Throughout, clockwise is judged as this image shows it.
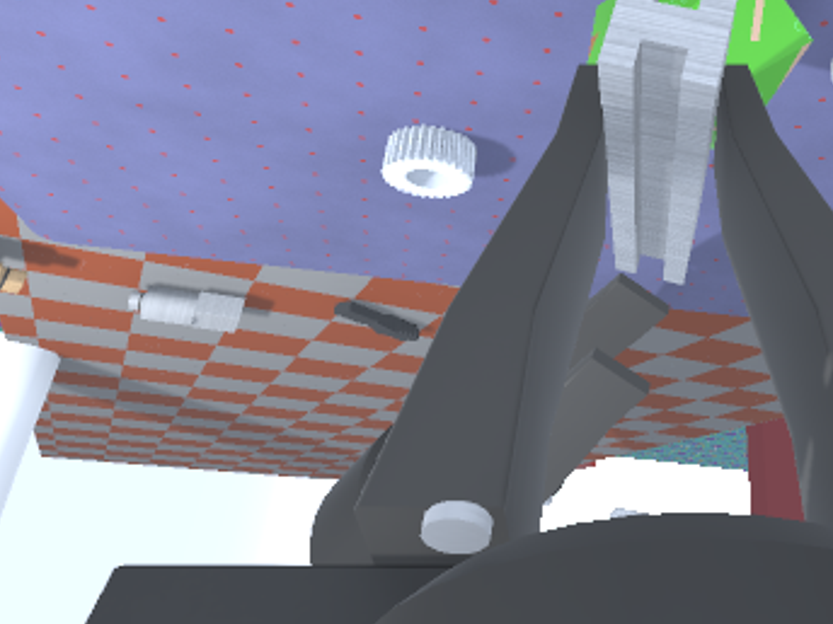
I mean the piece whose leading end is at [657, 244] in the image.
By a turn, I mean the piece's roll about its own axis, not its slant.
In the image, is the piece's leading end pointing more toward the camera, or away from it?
away

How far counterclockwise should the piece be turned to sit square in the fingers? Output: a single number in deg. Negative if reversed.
14
